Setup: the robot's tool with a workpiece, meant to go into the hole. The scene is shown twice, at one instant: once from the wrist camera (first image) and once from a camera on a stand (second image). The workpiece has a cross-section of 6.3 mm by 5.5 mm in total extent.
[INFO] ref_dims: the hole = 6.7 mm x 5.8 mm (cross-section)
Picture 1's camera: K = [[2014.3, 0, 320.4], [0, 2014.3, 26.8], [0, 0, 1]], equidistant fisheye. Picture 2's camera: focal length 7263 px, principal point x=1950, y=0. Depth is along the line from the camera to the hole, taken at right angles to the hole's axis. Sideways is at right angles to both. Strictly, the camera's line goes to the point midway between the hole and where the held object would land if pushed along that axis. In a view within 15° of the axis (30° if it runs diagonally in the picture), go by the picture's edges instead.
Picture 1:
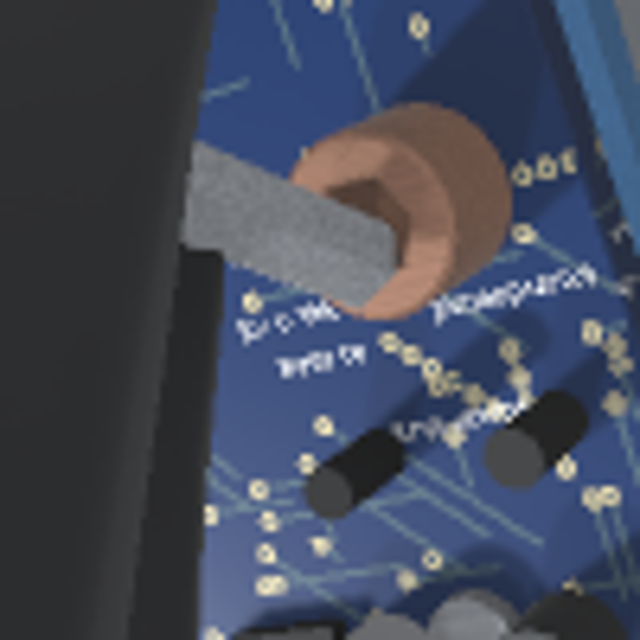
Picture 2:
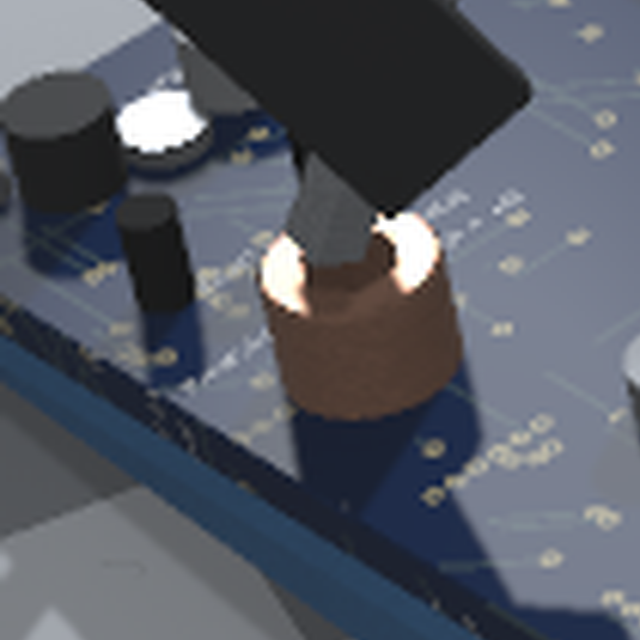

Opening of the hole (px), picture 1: x=364, y=227
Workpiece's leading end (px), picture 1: x=360, y=263
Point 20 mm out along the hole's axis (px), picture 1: x=188, y=321
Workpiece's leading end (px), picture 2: x=328, y=231
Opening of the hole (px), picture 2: x=349, y=260
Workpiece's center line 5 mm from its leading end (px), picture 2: x=342, y=193
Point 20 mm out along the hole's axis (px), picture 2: x=294, y=20
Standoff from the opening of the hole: 1.5 mm
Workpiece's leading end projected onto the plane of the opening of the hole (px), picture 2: x=332, y=248
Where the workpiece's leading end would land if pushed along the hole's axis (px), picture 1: x=372, y=256
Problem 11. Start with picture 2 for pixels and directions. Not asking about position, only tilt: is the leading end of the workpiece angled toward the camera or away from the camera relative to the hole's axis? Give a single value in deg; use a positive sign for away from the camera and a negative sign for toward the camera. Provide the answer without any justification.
+25.8
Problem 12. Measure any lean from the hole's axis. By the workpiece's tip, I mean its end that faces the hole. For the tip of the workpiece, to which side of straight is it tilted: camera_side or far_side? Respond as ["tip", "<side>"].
["tip", "far_side"]
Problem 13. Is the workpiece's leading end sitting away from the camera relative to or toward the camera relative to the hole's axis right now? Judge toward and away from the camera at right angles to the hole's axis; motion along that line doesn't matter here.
Away
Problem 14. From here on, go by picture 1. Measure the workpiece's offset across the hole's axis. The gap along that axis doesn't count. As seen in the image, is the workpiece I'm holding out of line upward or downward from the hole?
downward
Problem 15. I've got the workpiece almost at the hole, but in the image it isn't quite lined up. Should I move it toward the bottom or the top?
top
